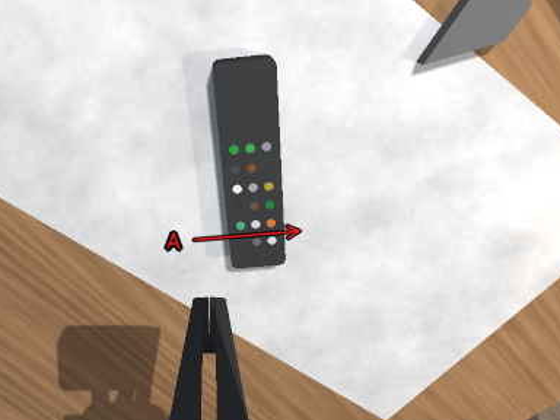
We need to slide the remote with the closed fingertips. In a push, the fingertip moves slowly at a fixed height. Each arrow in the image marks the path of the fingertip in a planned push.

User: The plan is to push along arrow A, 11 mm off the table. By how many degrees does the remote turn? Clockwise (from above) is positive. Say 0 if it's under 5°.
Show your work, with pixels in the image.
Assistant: The push goes from (194, 239) to (299, 231).
In the image, it goes mostly right.
The center of mass is at (251, 168).
The push's line passes below the center of mass.
Pushing right, below the center of mass, turns it counterclockwise.
Answer: -34
